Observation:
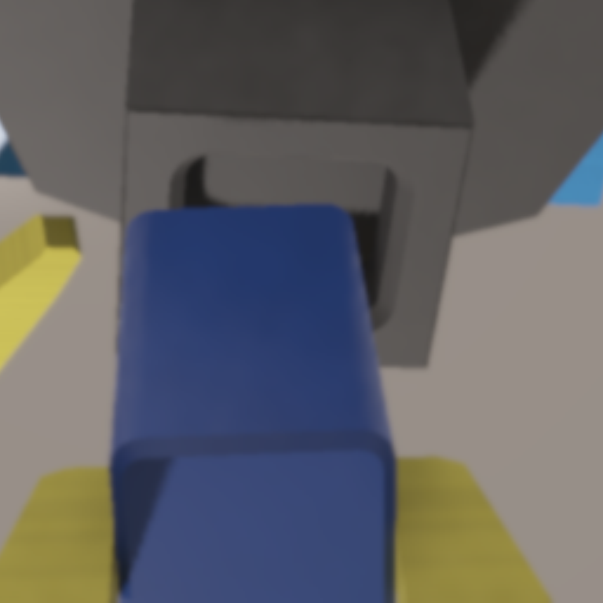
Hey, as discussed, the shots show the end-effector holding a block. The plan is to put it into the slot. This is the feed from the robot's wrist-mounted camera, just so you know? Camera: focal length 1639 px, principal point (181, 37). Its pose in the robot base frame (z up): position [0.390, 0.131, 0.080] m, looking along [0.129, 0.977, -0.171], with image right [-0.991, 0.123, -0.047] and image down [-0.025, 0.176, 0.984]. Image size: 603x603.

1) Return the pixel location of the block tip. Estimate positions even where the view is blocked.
(241, 299)

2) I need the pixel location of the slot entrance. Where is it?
(285, 248)

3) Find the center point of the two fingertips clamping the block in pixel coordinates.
(252, 482)

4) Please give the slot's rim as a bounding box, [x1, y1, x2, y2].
[175, 162, 402, 327]

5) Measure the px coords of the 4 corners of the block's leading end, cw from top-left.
(136, 215), (341, 206), (343, 379), (147, 386)

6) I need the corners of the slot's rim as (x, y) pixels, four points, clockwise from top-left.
(186, 162), (402, 172), (376, 327), (175, 318)

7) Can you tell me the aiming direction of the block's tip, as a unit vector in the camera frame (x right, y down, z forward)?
[0.00, -0.39, 0.92]

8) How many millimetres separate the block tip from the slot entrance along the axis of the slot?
13.9 mm

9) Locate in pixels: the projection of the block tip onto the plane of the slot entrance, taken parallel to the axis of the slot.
(239, 196)

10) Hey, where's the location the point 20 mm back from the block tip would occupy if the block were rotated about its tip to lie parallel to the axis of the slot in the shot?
(245, 479)

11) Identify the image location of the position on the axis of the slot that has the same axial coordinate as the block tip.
(290, 352)

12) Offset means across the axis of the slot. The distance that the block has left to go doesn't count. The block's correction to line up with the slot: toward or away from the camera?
Away

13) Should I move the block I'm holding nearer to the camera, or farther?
I should move it farther.

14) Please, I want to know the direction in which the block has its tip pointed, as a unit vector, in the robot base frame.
[0.12, 0.83, -0.54]

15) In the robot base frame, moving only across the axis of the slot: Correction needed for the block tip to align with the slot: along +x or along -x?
-x

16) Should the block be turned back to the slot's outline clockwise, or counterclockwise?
clockwise

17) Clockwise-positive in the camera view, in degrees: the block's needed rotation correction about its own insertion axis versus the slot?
6°

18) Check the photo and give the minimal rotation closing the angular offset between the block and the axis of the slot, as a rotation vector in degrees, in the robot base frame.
[-12, 2, 0]

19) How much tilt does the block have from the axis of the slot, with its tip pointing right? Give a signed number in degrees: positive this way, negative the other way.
-1

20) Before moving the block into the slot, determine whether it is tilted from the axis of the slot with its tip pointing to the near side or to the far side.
far side

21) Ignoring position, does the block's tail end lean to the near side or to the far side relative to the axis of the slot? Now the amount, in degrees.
12° to the near side
